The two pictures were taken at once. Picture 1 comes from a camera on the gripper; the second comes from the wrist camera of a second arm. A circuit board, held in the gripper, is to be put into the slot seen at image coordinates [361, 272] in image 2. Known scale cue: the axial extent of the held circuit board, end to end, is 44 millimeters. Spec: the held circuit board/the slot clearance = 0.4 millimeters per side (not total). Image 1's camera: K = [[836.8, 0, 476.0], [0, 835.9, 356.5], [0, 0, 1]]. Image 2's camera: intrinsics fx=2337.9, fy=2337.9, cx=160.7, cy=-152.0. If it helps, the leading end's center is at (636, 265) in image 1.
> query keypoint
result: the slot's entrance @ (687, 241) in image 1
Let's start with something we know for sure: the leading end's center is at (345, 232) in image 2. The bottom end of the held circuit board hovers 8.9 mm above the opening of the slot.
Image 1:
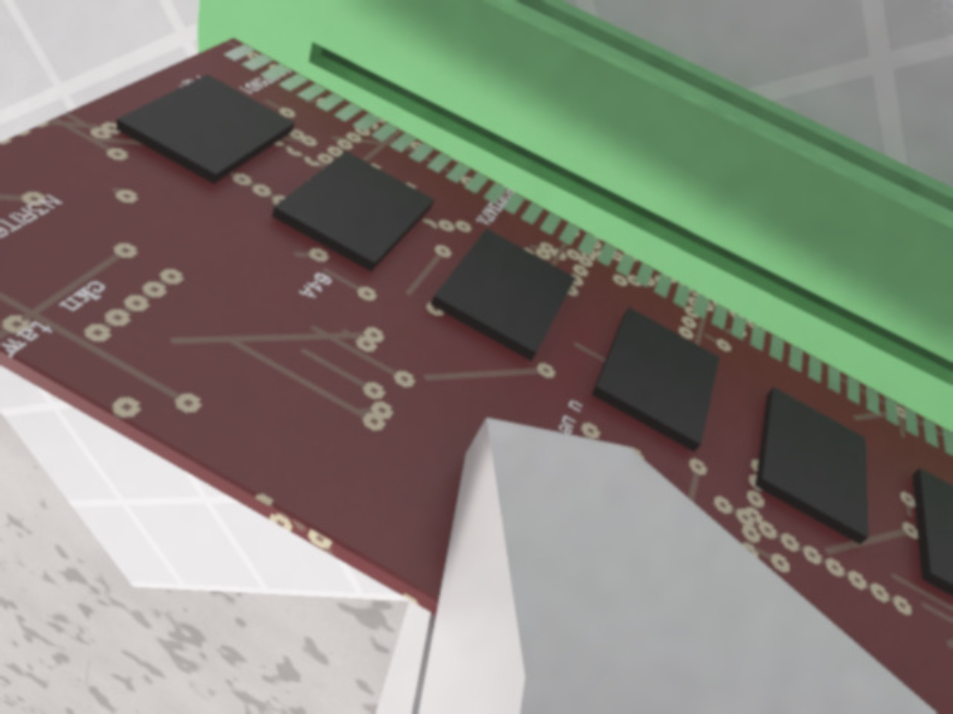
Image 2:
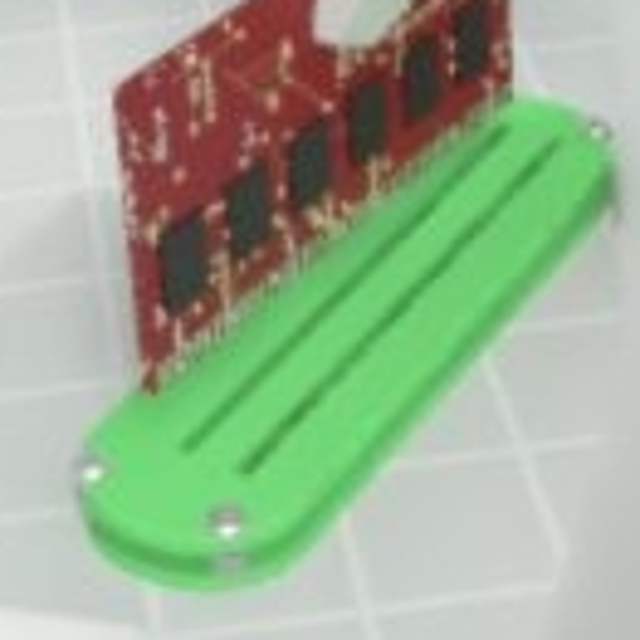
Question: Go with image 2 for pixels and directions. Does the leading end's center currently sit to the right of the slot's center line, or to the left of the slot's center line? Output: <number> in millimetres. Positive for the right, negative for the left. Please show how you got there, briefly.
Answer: Leading end at (345, 232), slot at (361, 272)
Gap along the axis ≈ 8.9 mm
Pushed straight in, it lands at (348, 285)
Its miss has a component of 13.4 px to the left
Scale that way ≈ 6.99 px/mm
Offset = 13.4 / 6.99 = 1.9 mm
So: -1.9
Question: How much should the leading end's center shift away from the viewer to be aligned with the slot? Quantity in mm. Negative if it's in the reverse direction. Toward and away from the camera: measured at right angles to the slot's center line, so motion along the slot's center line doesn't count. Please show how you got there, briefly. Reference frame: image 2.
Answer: Image 2: leading end at (345, 232), slot at (361, 272)
Image 1: leading end at (636, 265), slot at (687, 241)
Let g be the gap along the axis, d the offset away from image 2's camera, and s the offset to the right in image 2
s ≈ -1.9 mm
In image 2 it looks 5.5 mm out along the axis: 0.82 g + 0.57 d = 5.5
In image 1 it looks -3.6 mm across the axis (right is positive): 0.91 d + 0.43 s = -3.6
Solving: g = 8.8 mm, d = -3.1 mm
So: 3.1
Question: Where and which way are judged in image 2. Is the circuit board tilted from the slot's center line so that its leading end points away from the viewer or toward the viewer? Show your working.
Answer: If it were straight, the circuit board would be seen about 56° from end-on
It's seen about 58° from end-on
Its tail end leans 58 - 56 = 2° away from the viewer, so its leading end points toward the viewer
So: Toward
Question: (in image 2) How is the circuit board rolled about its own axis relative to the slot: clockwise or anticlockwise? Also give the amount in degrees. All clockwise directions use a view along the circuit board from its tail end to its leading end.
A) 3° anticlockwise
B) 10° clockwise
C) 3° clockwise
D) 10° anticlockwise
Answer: C
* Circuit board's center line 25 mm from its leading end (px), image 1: (570, 422)
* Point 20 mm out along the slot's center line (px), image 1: (643, 345)
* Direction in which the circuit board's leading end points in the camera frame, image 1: [0.34, -0.55, 0.77]
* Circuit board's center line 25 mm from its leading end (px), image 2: (336, 76)
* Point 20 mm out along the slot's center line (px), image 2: (355, 153)
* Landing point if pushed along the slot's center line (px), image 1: (655, 225)
